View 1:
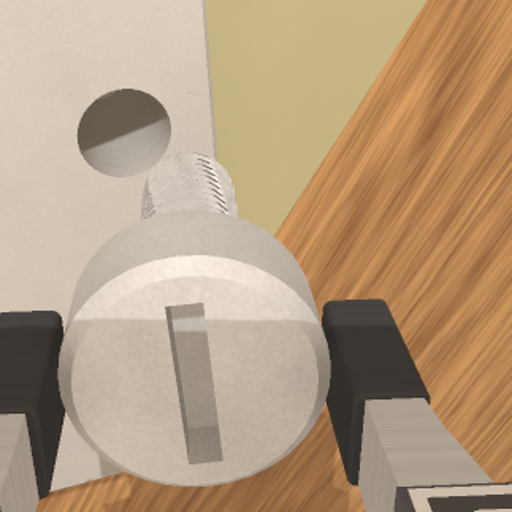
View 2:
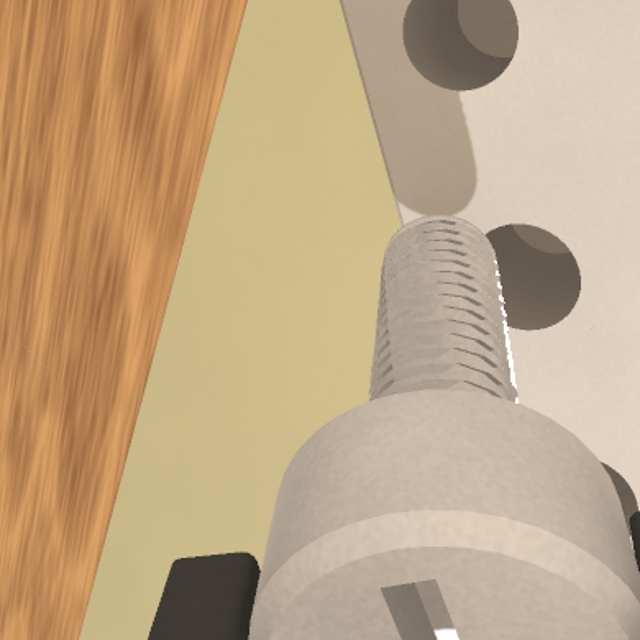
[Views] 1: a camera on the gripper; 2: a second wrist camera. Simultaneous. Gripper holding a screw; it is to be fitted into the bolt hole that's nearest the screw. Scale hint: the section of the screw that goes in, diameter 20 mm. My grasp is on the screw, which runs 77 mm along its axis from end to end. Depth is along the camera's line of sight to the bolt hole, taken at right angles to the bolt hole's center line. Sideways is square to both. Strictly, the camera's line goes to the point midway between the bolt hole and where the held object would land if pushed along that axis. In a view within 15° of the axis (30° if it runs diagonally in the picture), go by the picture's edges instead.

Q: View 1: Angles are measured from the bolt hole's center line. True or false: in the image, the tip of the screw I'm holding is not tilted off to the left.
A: True
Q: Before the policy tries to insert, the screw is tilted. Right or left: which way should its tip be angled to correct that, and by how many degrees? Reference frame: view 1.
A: Left, 9 degrees
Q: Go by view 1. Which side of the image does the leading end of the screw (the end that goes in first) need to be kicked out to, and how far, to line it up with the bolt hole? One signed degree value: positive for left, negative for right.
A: 9°
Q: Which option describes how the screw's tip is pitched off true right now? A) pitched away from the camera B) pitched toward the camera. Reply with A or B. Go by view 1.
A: A
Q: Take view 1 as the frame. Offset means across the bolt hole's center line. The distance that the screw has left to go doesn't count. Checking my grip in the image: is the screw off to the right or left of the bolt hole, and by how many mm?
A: Right, 6.7 mm
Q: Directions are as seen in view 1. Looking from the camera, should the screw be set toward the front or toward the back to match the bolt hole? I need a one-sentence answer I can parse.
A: It should be set toward the front.
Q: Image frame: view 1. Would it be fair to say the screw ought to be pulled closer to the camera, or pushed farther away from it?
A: pulled
